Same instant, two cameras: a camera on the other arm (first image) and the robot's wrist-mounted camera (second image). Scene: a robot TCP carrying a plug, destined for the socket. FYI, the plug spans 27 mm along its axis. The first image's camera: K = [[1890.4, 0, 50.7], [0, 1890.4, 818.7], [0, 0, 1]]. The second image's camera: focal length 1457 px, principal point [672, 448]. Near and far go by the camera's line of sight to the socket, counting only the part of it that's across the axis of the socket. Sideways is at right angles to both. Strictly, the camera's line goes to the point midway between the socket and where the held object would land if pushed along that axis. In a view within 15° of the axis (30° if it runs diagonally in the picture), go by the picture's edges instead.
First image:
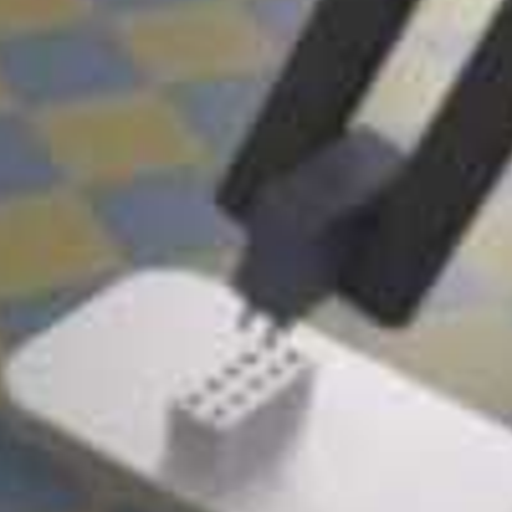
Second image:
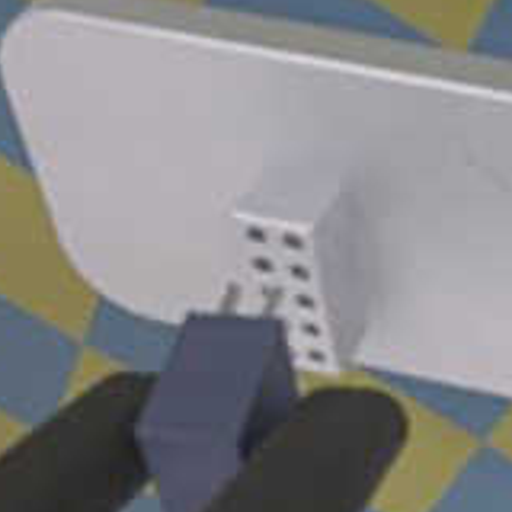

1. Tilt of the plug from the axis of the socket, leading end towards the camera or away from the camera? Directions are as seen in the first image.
Away
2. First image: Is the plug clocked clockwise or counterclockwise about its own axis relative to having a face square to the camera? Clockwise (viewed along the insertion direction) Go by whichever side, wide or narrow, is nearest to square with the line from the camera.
Clockwise
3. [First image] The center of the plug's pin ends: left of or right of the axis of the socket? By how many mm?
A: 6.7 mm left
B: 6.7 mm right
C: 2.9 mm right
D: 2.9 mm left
B
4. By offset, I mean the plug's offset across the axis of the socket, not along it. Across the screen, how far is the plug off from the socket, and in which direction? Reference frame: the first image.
6.7 mm to the right
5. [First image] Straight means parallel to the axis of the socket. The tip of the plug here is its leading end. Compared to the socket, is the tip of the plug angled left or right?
Left.
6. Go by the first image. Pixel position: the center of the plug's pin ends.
[293, 309]
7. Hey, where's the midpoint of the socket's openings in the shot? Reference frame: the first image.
[244, 377]
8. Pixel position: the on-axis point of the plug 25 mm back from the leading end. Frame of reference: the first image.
[338, 185]
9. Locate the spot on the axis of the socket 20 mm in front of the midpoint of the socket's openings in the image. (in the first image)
[255, 275]
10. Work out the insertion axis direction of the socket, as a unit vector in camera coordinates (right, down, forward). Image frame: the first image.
[-0.02, 0.64, 0.77]
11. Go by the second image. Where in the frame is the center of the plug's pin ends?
[271, 351]
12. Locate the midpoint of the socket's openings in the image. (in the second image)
[287, 299]
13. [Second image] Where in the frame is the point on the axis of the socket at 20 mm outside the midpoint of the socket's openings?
[217, 401]
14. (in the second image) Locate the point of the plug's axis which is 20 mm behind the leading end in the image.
[227, 469]
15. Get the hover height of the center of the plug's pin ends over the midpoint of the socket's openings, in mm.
13.8 mm
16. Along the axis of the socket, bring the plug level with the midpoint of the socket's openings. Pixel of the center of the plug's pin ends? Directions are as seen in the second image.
[317, 282]
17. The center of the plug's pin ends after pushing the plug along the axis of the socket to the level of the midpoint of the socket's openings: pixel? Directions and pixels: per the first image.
[284, 378]
